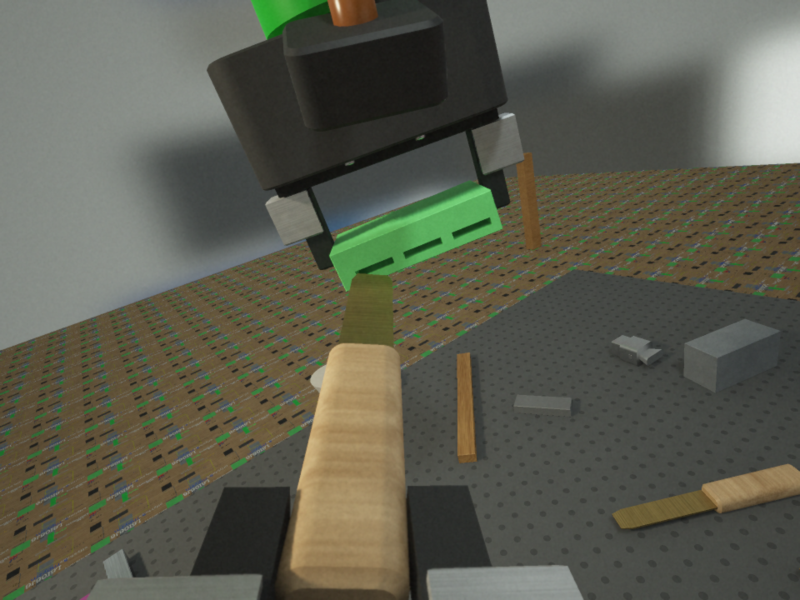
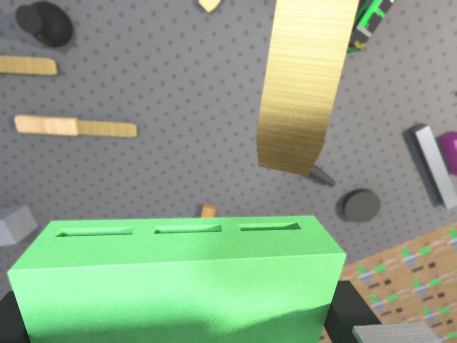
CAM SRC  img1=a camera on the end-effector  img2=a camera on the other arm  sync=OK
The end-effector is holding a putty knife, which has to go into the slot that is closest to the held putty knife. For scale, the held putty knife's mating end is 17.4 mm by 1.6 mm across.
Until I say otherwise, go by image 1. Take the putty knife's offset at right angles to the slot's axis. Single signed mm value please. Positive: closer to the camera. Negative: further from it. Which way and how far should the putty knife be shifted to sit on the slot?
-2
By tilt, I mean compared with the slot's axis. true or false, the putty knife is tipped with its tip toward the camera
true
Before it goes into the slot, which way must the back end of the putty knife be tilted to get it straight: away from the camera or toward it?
The back end must be tilted 4° toward the camera.
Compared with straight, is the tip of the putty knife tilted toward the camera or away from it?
The tip is tilted 4° toward the camera.
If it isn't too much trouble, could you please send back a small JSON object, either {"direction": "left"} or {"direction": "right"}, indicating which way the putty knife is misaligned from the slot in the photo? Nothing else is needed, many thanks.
{"direction": "left"}
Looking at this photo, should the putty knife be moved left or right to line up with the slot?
It should be moved right.
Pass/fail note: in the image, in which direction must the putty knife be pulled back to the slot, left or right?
Right
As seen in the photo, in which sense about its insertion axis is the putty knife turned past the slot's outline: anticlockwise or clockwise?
clockwise
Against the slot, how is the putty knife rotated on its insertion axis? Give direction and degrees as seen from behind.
Clockwise 26°
